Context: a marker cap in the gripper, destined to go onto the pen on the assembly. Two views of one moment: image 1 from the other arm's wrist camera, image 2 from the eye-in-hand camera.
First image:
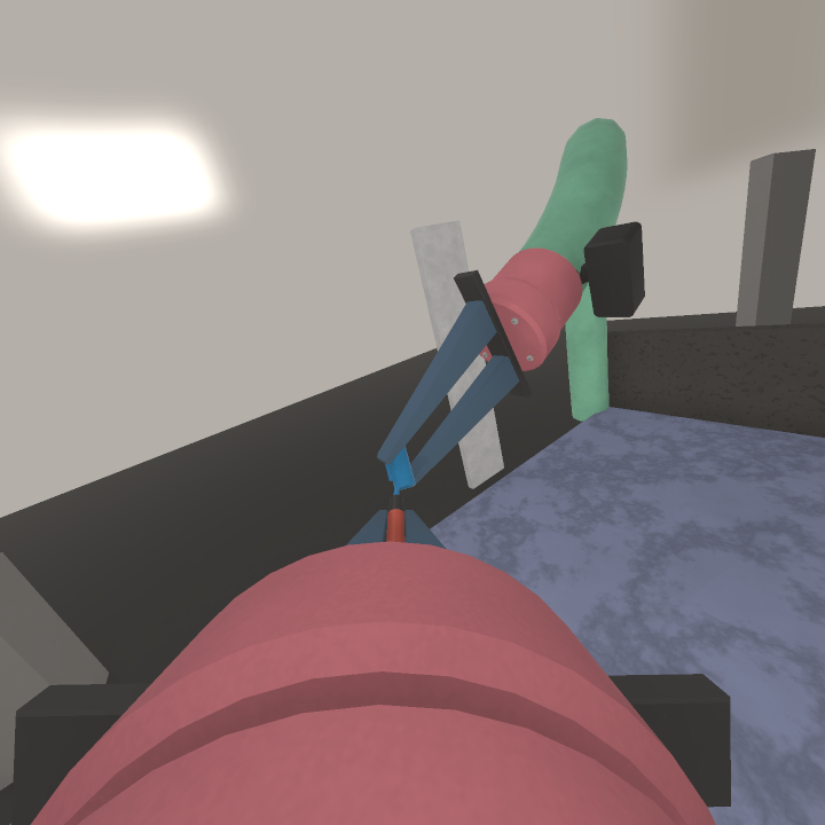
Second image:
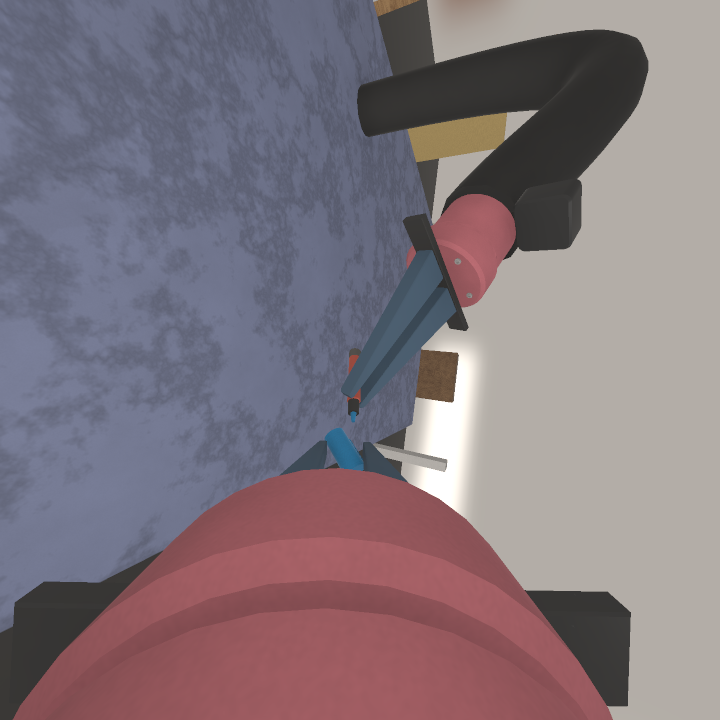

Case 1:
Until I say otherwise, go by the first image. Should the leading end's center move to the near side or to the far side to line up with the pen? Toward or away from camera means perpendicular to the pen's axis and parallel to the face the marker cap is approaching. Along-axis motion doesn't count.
near side
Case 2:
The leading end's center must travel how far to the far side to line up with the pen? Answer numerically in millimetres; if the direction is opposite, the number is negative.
-11
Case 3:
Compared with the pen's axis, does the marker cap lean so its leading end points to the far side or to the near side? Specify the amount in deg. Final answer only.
28 degrees to the far side
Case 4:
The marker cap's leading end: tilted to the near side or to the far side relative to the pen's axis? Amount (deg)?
28 degrees to the far side
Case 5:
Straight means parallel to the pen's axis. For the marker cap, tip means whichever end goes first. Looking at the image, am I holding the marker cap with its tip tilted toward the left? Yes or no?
No
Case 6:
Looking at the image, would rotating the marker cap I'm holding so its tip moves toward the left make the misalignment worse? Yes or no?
No
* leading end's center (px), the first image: (405, 487)
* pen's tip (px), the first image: (396, 489)
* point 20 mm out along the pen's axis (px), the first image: (397, 463)
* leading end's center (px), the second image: (333, 434)
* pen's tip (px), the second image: (353, 421)
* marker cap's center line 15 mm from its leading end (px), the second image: (344, 453)
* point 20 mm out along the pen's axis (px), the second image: (352, 449)
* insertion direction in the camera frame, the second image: [0.01, -0.71, 0.70]
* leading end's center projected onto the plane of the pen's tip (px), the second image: (334, 421)
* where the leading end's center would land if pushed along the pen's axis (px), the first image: (405, 500)
